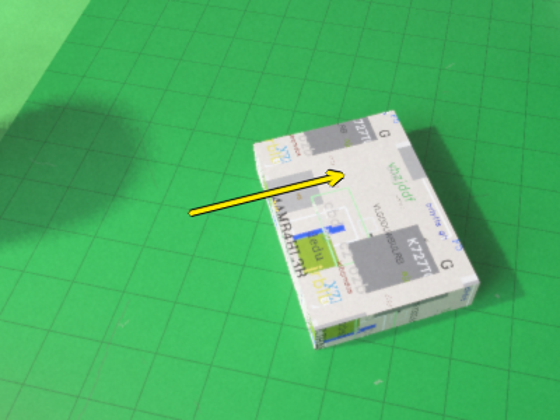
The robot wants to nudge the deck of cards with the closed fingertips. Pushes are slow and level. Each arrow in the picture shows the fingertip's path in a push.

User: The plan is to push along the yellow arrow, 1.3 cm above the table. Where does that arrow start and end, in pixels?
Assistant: From (191, 213) to (340, 175)

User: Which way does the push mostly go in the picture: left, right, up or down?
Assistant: right

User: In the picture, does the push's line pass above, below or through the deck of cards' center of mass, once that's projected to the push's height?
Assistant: Above it

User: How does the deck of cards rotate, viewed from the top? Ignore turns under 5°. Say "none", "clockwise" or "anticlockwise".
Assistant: clockwise
